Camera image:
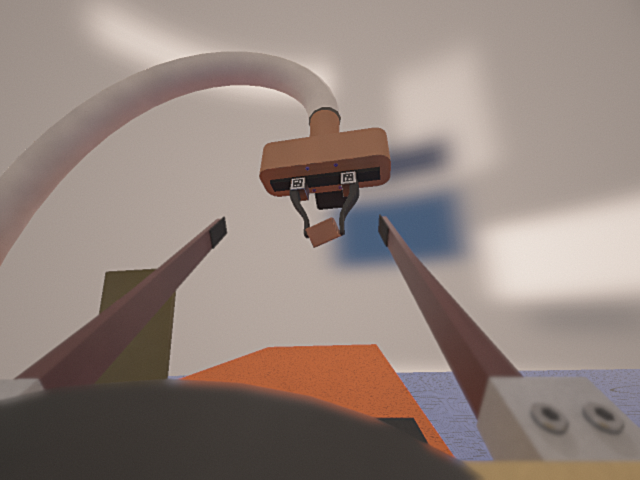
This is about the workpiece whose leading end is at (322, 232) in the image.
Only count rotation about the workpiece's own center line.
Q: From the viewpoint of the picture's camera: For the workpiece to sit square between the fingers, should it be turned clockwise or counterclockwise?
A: Clockwise

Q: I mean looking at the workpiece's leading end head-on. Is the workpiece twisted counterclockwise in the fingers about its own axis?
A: Yes
